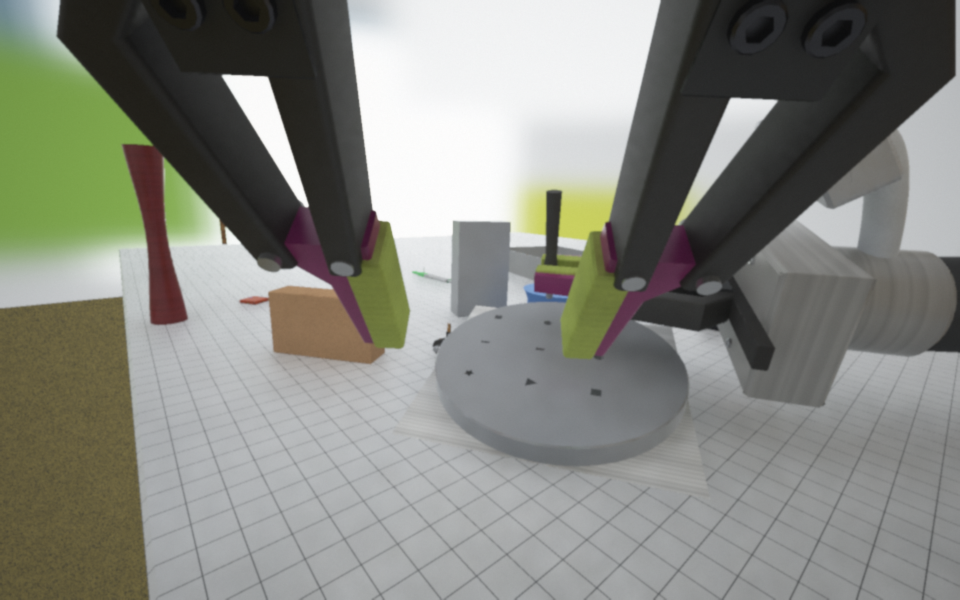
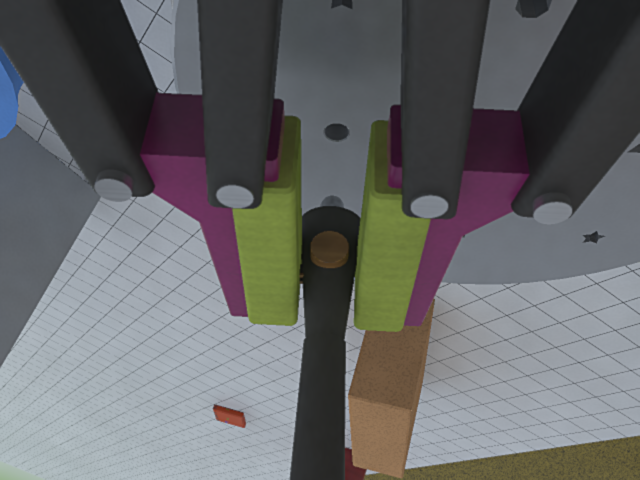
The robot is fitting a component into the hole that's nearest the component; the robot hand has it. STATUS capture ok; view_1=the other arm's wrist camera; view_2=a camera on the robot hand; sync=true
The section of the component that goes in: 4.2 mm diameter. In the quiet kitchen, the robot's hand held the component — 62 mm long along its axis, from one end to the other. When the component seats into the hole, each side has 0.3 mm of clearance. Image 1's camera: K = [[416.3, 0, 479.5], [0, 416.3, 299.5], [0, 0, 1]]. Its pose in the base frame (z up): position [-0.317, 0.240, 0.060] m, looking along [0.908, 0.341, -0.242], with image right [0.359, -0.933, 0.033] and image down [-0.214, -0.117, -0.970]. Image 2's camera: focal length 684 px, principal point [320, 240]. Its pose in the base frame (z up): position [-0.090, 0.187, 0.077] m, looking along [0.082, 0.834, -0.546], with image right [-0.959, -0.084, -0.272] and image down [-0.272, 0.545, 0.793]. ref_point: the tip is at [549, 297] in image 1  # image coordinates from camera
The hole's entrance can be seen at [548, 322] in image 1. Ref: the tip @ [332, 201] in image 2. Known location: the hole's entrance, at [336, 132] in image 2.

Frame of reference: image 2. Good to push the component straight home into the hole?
Yes. It's lined up and straight, so push it straight in.
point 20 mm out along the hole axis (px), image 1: [549, 292]
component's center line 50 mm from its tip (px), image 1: [553, 213]
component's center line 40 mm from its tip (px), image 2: [320, 415]
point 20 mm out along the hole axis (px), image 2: [332, 215]
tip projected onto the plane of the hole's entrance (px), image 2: [336, 132]
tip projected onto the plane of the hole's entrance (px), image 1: [548, 322]
